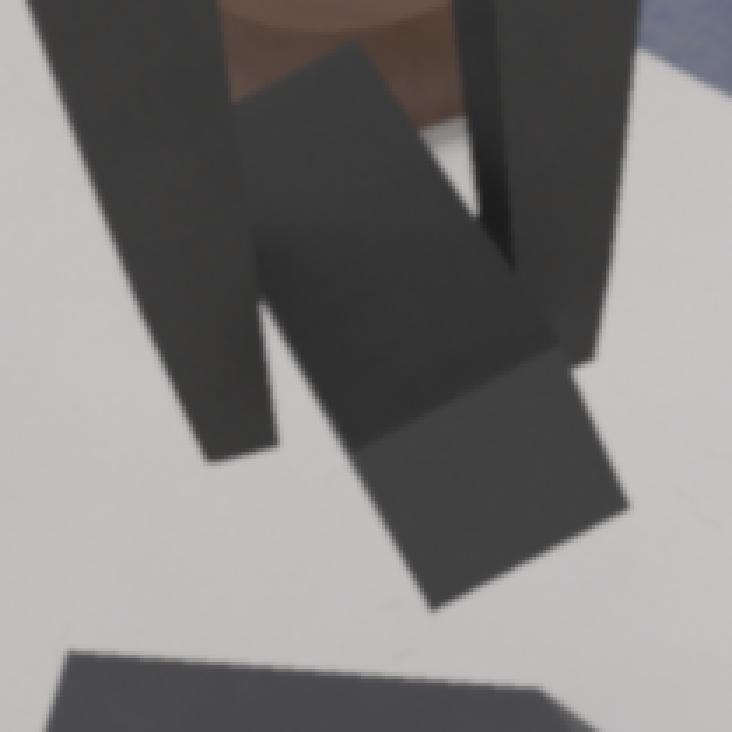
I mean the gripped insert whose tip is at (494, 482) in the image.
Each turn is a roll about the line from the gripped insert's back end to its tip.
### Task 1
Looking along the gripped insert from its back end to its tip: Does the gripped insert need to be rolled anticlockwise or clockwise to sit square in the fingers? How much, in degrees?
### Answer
Anticlockwise, 15°
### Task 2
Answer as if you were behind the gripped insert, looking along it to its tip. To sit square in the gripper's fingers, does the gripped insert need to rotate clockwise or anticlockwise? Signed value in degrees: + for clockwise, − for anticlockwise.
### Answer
-15
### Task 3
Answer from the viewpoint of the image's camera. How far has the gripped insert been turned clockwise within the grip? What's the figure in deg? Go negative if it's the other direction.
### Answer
-15
